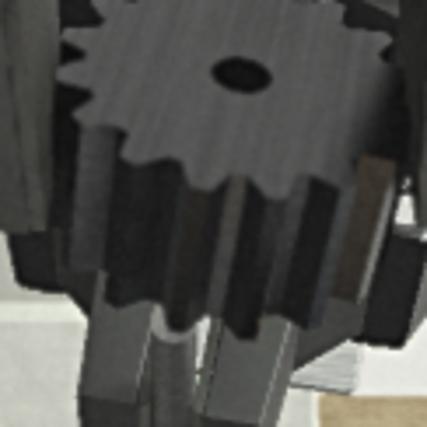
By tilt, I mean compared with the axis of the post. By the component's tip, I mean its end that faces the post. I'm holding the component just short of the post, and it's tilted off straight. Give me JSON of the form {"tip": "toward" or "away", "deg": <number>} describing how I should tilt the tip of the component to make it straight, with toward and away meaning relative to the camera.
{"tip": "away", "deg": 11}
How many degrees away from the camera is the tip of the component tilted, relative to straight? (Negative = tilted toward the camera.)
-11°
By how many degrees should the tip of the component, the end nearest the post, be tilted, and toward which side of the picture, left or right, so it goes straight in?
6° to the right
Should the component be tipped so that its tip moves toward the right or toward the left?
Its tip should move toward the right.
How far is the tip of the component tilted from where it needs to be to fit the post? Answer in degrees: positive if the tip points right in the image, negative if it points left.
-6°
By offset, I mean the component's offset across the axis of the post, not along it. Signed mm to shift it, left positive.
4.0 mm
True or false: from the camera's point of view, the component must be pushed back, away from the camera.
True
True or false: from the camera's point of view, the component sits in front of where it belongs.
True
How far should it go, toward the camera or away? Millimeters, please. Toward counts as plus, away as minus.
-1.0 mm
